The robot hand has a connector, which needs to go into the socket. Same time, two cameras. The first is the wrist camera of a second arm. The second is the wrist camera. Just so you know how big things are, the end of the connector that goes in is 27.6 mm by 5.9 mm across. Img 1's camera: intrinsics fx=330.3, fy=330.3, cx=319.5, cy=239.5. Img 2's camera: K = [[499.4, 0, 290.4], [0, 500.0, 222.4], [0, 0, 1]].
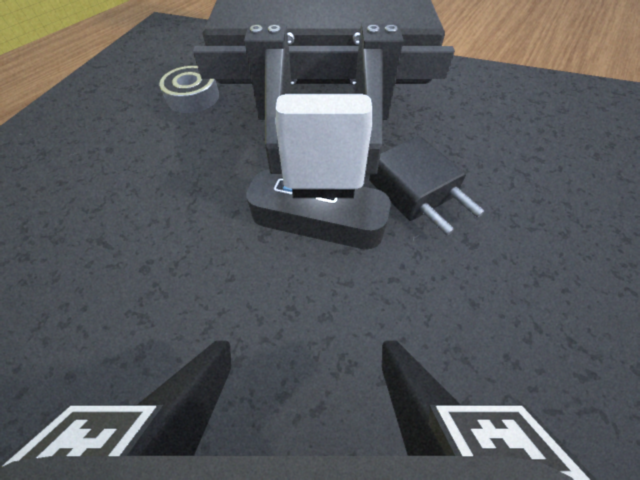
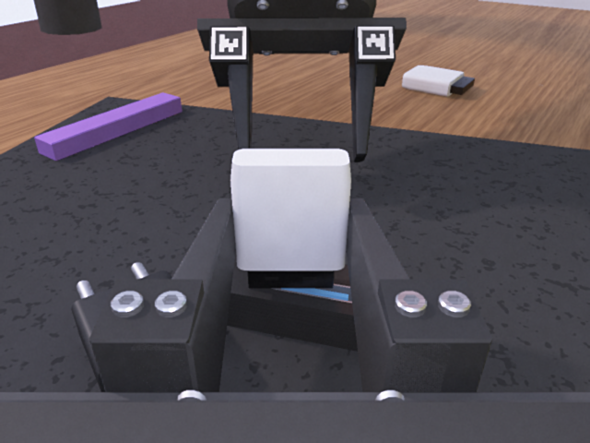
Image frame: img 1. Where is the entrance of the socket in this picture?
(306,190)

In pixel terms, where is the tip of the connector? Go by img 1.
(323,194)

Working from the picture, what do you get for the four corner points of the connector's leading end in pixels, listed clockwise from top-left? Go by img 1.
(293,189), (353,189), (354,199), (292,198)

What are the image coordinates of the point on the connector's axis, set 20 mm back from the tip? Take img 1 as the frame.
(323,160)

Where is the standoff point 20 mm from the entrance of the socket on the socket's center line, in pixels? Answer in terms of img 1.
(304,156)

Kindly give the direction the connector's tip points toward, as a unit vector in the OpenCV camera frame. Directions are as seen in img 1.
[0.00, 0.56, 0.83]

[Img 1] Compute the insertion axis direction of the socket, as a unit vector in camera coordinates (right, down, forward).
[0.00, 0.56, 0.83]

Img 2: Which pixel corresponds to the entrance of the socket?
(314,288)

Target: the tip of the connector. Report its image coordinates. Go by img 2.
(290,283)

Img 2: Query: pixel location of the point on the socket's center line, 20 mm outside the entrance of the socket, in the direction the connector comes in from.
(316,237)

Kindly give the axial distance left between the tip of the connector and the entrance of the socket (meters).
0.0001

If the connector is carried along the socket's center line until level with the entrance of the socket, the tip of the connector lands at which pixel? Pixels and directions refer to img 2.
(290,283)

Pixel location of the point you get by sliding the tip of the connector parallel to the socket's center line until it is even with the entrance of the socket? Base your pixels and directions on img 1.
(323,194)

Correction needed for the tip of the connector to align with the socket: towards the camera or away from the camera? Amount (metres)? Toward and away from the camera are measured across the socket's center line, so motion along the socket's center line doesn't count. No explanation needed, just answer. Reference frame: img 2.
0.0022 m towards

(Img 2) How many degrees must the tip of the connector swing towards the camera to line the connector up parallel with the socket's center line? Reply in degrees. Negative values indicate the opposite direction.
0.0

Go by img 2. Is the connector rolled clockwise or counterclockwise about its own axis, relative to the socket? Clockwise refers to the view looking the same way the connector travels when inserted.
counterclockwise

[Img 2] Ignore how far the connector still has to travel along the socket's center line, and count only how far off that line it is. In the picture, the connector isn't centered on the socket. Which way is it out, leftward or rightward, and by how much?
Leftward, 7.8 mm

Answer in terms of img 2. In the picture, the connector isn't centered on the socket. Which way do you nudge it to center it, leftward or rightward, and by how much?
Rightward, 7.8 mm

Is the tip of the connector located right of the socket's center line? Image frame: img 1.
yes

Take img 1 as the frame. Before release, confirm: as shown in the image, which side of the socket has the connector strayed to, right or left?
Right
